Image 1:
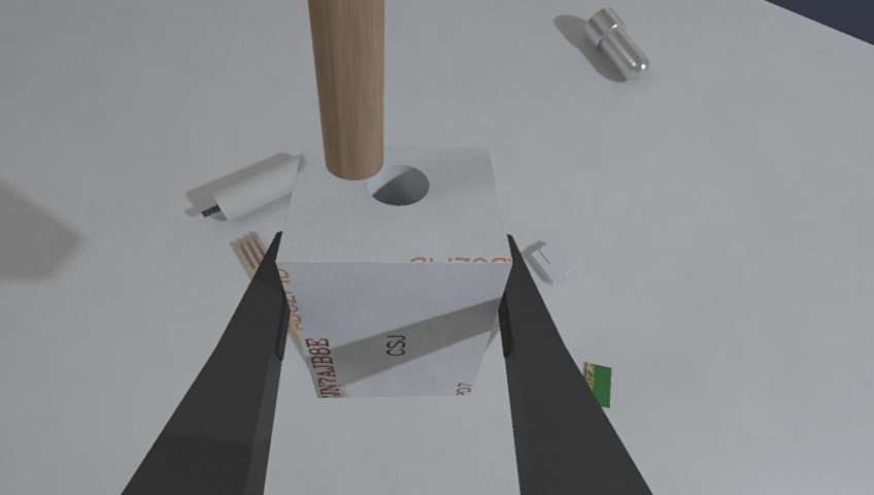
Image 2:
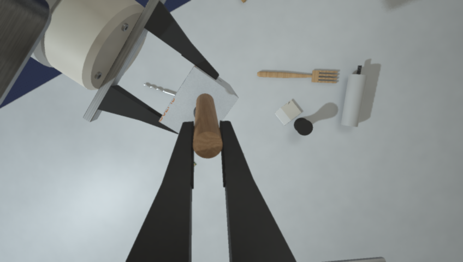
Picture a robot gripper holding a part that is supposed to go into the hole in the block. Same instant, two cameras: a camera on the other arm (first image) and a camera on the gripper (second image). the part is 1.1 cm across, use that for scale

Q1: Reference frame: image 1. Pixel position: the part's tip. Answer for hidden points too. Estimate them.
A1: (354, 162)

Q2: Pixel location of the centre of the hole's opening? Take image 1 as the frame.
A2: (398, 184)

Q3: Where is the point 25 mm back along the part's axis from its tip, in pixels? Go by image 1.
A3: (347, 27)

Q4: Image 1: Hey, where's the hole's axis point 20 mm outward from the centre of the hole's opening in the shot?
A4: (399, 100)

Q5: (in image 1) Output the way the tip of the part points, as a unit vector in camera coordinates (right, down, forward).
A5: [-0.09, 0.68, 0.73]

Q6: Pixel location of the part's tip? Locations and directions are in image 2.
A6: (205, 102)

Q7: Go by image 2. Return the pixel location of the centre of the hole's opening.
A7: (203, 112)

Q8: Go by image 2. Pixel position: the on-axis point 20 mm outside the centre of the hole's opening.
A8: (203, 121)

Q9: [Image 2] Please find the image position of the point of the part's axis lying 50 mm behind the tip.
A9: (206, 131)

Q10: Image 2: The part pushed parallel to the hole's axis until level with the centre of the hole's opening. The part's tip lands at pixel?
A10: (205, 99)

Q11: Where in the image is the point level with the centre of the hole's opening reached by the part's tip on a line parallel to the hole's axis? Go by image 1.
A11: (357, 197)

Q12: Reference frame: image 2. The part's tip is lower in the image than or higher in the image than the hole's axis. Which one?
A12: higher

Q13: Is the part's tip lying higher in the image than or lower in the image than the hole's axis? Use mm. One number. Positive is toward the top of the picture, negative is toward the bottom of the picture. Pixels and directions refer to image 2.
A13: 9.3

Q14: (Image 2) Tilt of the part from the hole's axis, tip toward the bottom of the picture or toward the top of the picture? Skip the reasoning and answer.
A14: up

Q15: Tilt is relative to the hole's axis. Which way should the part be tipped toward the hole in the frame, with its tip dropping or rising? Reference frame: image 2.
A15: dropping

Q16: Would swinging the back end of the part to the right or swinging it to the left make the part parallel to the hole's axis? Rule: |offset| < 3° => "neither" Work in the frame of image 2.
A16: neither

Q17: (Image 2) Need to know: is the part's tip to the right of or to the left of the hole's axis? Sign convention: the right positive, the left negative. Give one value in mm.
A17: 1.4

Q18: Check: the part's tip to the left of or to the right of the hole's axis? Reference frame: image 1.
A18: left

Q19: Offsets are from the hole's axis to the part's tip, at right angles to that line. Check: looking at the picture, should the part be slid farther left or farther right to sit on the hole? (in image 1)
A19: Farther right
